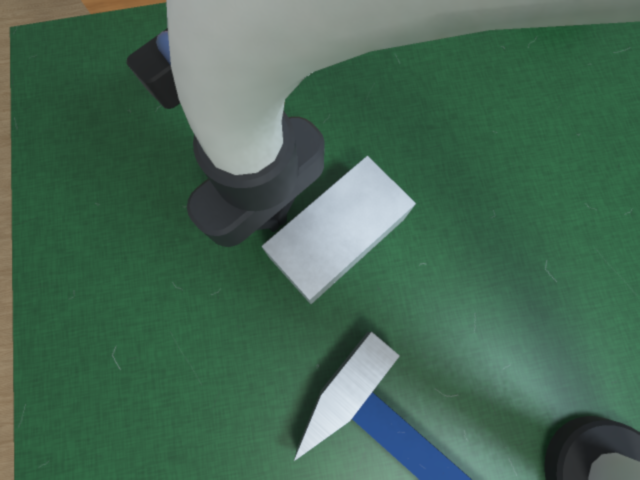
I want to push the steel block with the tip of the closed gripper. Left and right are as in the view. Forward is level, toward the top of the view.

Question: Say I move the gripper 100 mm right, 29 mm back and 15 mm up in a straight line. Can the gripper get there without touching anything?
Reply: No.
